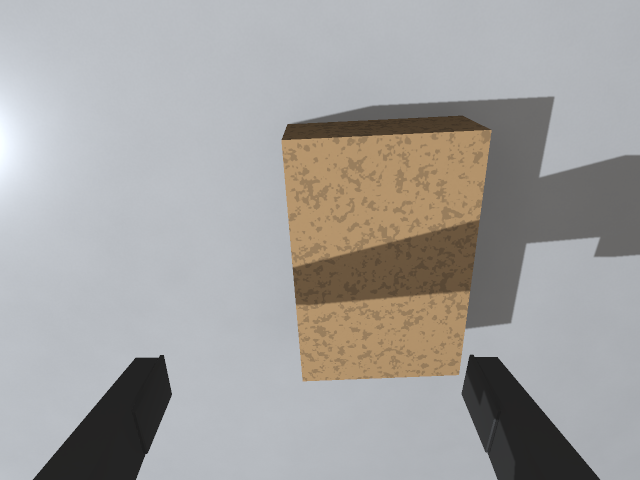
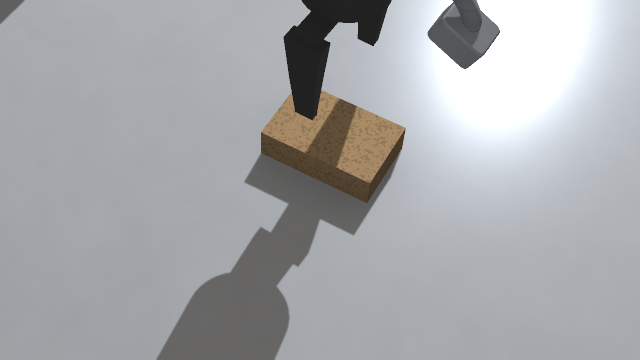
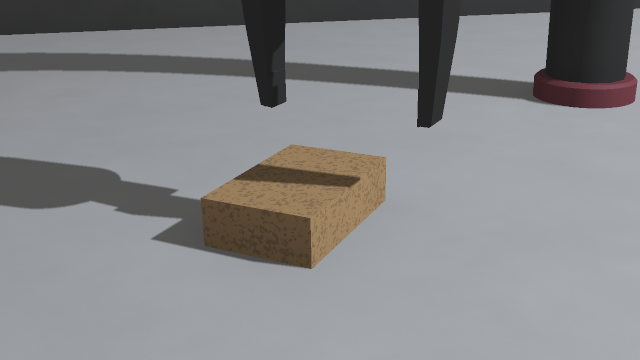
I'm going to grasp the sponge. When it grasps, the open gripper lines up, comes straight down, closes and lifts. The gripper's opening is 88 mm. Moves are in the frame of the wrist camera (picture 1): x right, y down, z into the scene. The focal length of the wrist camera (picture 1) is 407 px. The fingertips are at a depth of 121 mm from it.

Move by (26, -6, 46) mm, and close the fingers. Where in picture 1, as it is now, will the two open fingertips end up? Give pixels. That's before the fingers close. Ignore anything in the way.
(273, 323) and (488, 323)

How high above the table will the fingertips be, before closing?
20 mm

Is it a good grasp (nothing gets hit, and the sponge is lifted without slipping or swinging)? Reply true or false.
true

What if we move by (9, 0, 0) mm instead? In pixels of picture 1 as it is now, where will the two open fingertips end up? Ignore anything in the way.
(197, 374) and (493, 374)

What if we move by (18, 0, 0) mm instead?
(229, 374) and (525, 374)

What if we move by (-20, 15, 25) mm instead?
(138, 392) and (384, 392)

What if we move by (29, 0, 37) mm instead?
(279, 343) and (507, 343)

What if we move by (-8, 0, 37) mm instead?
(184, 342) and (411, 342)

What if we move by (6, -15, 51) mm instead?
(226, 299) and (435, 299)
